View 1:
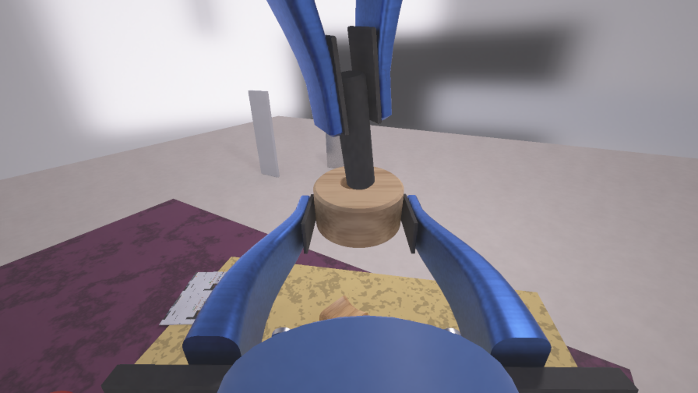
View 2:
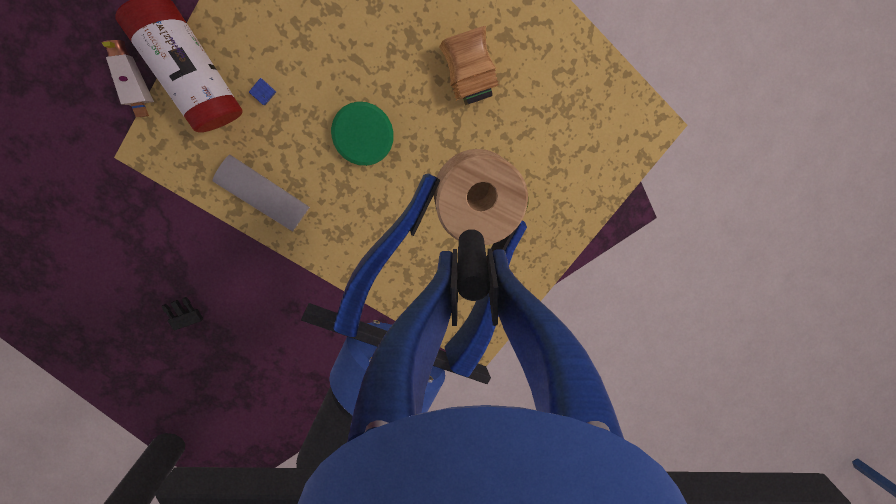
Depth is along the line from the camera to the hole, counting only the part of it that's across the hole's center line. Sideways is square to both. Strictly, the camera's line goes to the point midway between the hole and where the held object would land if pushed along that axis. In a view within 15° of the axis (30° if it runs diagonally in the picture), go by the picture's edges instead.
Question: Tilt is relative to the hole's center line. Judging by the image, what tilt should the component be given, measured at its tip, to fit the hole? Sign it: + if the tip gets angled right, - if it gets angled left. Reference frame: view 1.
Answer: -6°

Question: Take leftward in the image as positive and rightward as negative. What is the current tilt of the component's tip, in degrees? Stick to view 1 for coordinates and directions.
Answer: -6°

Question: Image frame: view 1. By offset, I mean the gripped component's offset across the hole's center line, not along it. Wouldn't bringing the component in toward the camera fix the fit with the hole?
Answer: No

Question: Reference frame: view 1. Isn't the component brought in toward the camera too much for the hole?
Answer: Yes

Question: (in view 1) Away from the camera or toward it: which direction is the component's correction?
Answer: Away from the camera.

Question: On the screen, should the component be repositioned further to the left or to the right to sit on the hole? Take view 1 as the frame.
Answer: It should be repositioned further to the left.

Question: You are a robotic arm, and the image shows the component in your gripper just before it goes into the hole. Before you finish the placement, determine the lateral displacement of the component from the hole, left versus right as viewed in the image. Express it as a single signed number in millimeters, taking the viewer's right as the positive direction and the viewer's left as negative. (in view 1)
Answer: +3 mm

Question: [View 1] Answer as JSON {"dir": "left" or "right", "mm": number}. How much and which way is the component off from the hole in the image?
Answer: {"dir": "right", "mm": 3}

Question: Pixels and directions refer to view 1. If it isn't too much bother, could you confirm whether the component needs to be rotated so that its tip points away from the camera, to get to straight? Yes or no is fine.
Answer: No

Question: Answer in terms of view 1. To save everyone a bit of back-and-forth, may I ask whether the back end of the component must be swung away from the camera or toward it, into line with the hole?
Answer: Away

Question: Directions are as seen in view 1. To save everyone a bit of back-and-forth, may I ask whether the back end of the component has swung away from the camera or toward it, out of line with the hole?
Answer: Toward
